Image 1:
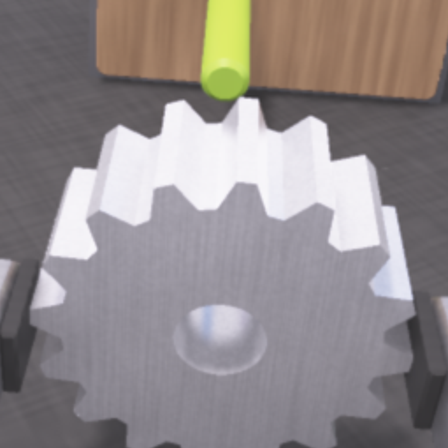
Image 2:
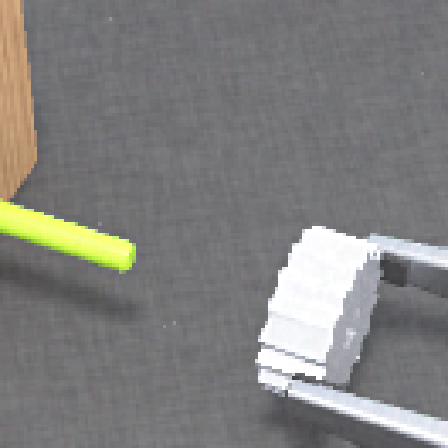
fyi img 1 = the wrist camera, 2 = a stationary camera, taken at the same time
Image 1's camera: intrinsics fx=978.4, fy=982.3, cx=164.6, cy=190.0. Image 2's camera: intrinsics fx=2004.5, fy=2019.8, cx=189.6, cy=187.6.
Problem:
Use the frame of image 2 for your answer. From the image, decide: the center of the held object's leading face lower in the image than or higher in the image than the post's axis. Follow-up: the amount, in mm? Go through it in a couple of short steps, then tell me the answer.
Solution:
Leading end at [289, 306], post at [131, 258]
Gap along the axis ≈ 55.1 mm
Pushed straight on, it lands at [132, 255]
Its miss has a component of 3.4 px up in the image
Scale that way ≈ 3.1 px/mm
Offset = 3.4 / 3.1 = 1.1 mm
Final answer: 1.1 mm higher
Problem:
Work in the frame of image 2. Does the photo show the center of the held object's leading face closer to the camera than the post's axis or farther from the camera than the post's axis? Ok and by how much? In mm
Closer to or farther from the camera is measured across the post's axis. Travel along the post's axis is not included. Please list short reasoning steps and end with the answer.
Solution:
Image 2: leading end at [289, 306], post at [131, 258]
Image 1: leading end at [224, 247], post at [224, 83]
Let g be the gap along the axis, d the offset away from image 2's camera, and s the offset downward in image 2
s ≈ -1.1 mm
In image 2 it looks 52.5 mm out along the axis: 0.95 g + 0.32 d = 52.5
In image 1 it looks 1.3 mm across the axis (right is positive): 0.61 d - 0.79 s = 1.3
Solving: g = 55.0 mm, d = 0.7 mm
Final answer: 0.7 mm farther
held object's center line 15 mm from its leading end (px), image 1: [221, 311]
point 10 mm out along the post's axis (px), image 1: [223, 107]
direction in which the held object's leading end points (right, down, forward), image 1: [0.08, -0.56, 0.82]
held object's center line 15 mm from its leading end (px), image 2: [333, 321]
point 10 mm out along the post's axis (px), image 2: [158, 267]
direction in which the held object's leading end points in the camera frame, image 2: [-0.91, -0.29, 0.30]
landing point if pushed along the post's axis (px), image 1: [231, 83]
